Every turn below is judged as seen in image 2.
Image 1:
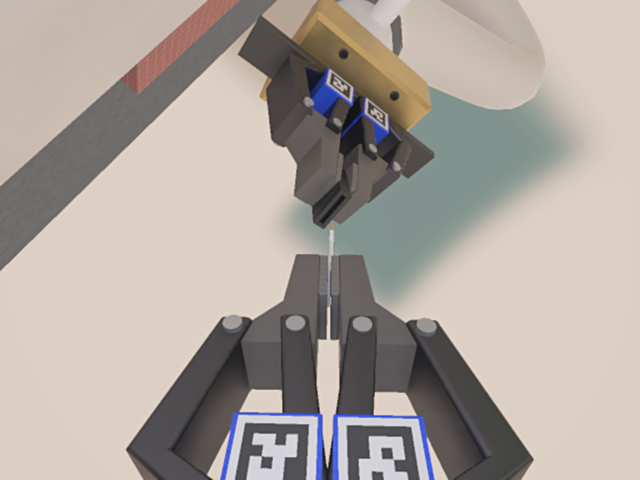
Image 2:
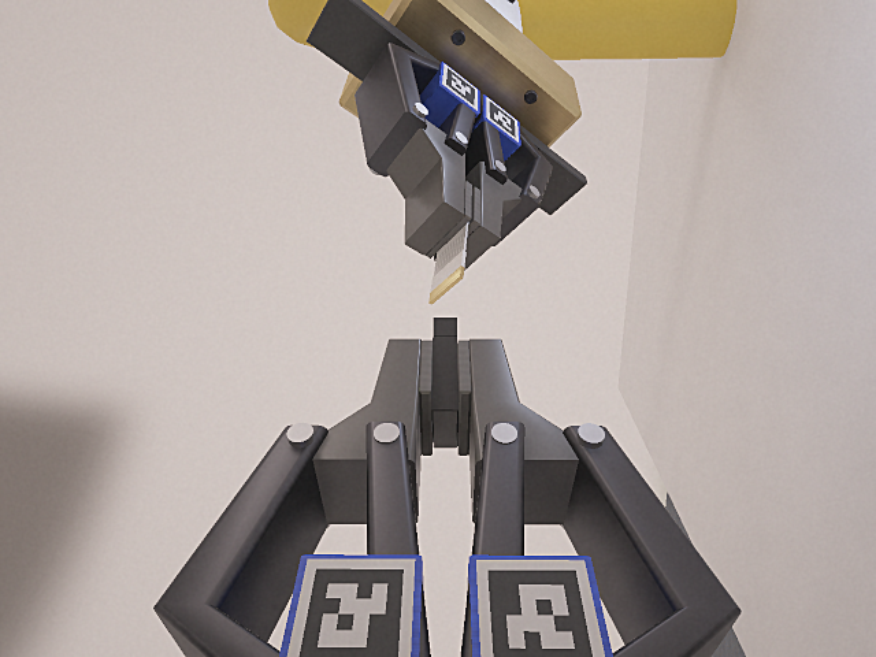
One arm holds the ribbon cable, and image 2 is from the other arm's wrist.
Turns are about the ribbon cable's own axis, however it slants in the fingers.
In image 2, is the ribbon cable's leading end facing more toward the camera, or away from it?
Toward
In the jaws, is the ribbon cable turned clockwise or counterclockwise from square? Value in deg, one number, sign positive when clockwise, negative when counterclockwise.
0
